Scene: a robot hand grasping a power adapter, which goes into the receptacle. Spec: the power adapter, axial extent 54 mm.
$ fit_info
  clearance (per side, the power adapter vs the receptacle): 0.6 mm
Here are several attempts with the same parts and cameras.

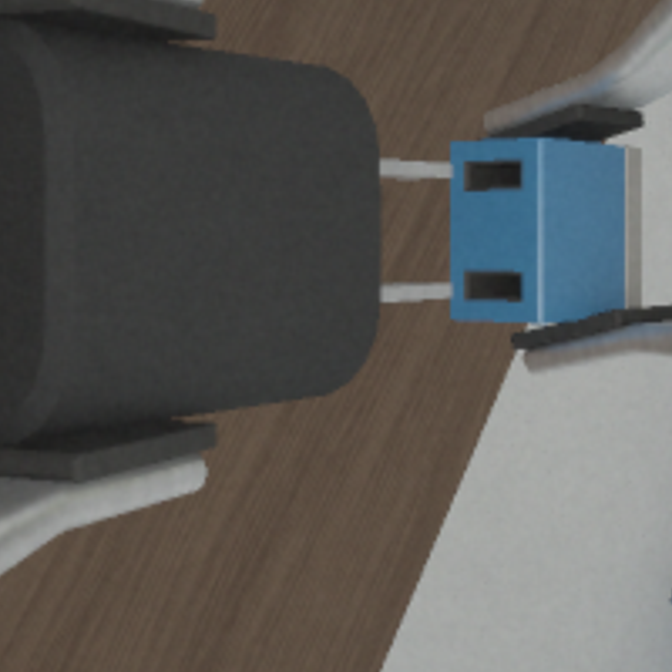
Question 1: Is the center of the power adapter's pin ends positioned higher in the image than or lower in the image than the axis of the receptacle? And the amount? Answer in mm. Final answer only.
0.0 mm
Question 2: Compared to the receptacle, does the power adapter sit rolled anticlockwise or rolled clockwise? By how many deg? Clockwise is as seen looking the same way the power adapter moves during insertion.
0 degrees
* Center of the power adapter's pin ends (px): (430, 230)
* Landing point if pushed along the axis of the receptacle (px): (492, 230)

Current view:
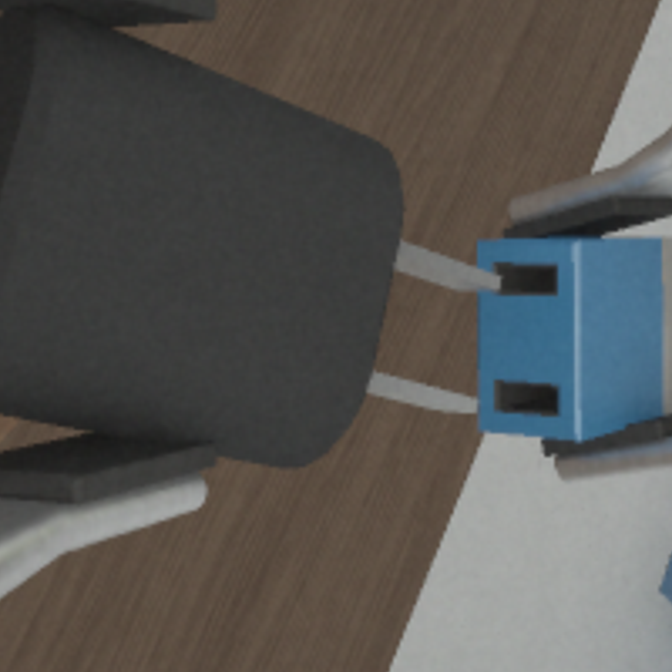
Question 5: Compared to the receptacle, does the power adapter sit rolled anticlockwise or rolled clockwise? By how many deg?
0 degrees
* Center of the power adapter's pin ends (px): (470, 344)
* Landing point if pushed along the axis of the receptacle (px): (507, 338)

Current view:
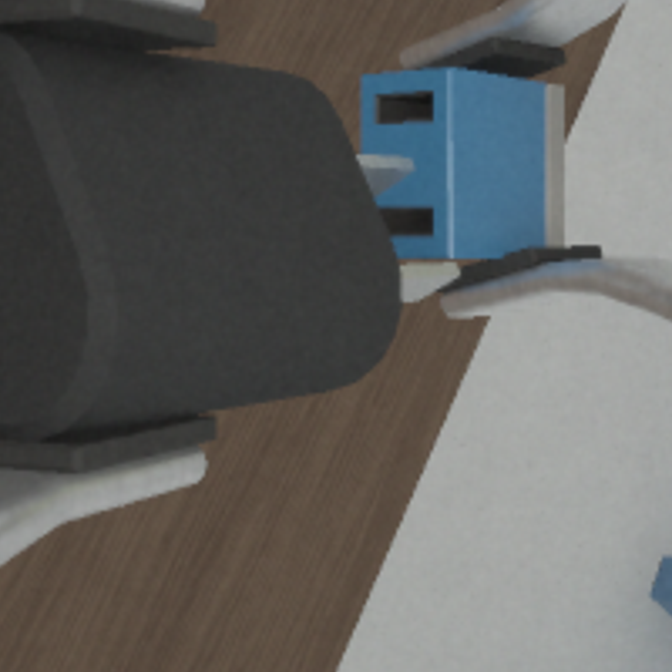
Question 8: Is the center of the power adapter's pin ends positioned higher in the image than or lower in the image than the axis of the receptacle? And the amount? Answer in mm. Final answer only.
7.0 mm lower
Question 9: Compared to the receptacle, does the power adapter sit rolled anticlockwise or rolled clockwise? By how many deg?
27 degrees anticlockwise
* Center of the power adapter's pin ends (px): (416, 229)
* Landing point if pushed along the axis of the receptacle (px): (430, 229)

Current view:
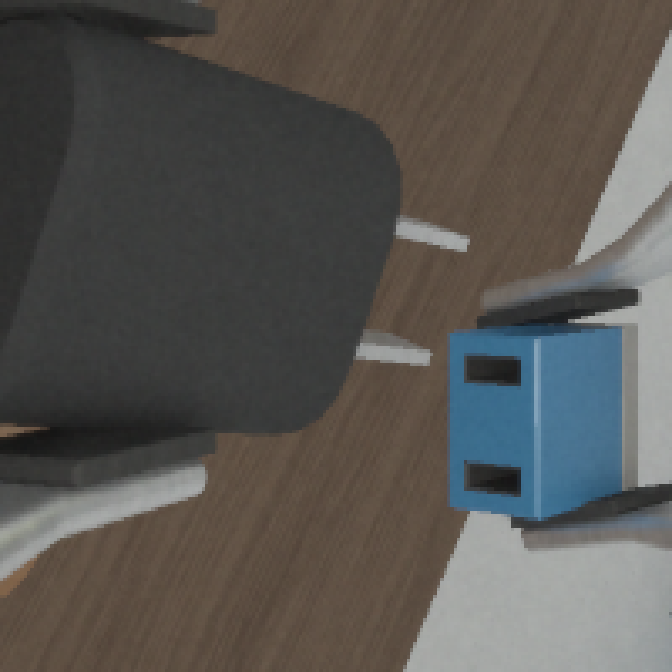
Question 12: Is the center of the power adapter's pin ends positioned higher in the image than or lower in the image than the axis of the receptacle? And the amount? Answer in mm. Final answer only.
15.4 mm higher
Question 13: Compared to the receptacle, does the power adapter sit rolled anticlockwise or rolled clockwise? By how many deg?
16 degrees clockwise
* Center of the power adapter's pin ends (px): (429, 293)
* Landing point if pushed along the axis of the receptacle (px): (504, 288)

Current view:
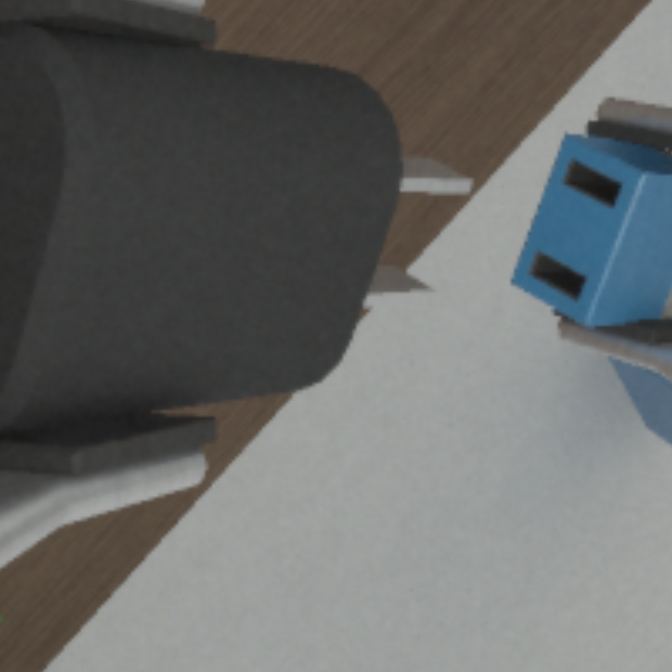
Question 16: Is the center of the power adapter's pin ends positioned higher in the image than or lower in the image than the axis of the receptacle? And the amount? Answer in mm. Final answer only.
0.1 mm lower
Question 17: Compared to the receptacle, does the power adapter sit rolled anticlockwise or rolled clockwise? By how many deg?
0 degrees
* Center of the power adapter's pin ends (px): (432, 230)
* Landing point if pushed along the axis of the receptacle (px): (575, 230)

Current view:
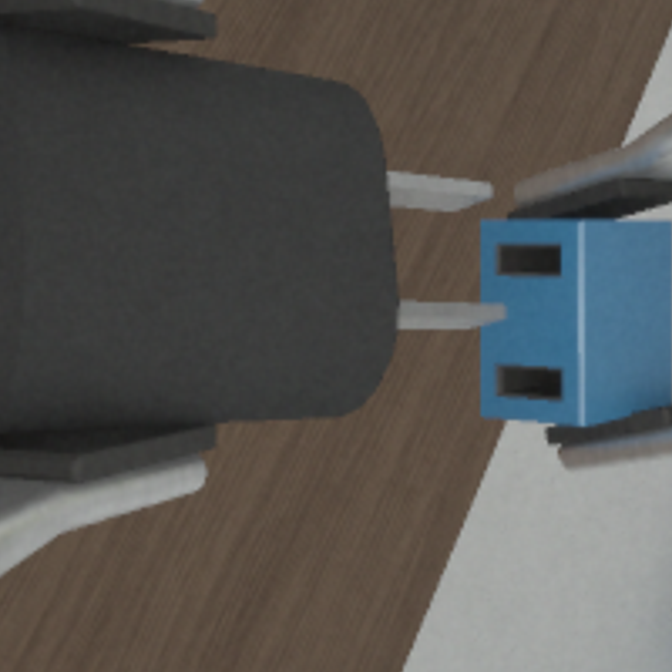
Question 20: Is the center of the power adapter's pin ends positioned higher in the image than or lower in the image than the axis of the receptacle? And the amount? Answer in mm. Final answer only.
7.0 mm higher
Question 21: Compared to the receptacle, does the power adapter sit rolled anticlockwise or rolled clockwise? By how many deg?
13 degrees anticlockwise
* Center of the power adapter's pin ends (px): (480, 257)
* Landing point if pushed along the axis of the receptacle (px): (495, 256)

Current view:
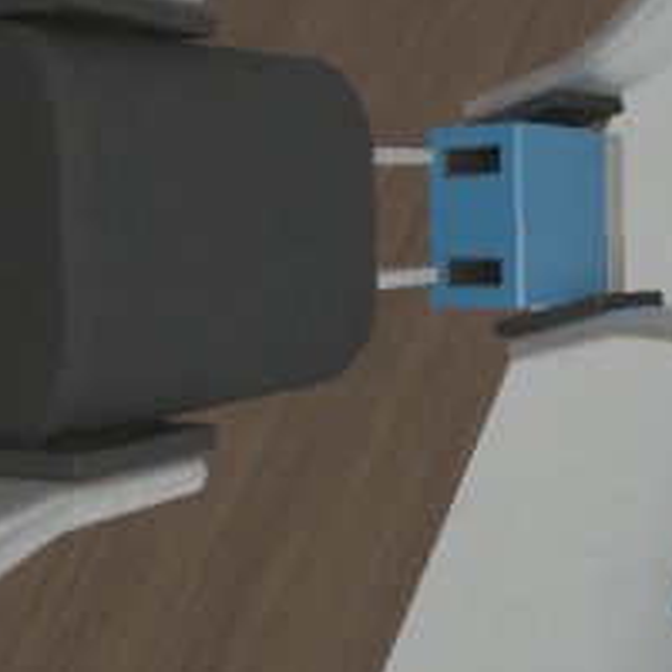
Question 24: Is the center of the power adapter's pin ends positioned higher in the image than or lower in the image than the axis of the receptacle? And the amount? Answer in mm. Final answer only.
0.0 mm
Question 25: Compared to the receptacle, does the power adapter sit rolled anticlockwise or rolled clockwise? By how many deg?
1 degree clockwise
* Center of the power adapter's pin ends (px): (413, 215)
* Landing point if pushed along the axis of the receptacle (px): (468, 216)

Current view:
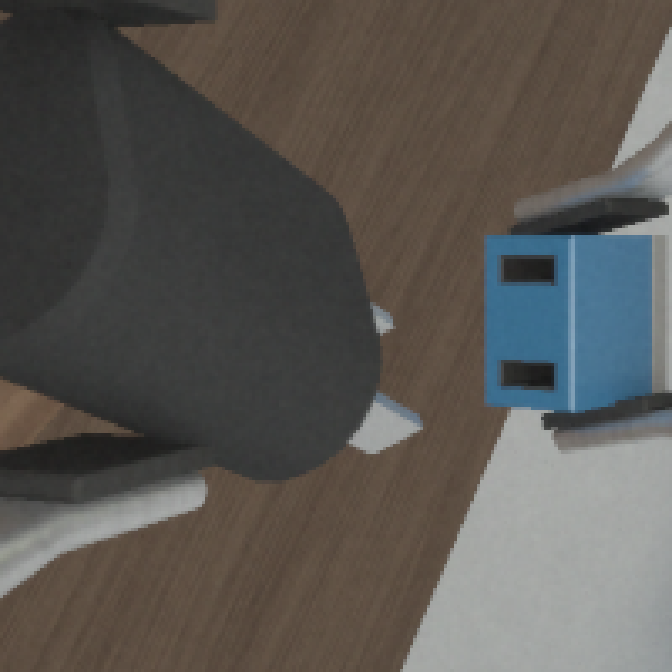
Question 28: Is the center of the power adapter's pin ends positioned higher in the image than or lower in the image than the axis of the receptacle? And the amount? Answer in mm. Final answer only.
4.9 mm lower
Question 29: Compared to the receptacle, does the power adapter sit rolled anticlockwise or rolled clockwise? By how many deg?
32 degrees anticlockwise
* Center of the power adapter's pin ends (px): (383, 384)
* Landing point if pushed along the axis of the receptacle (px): (507, 366)
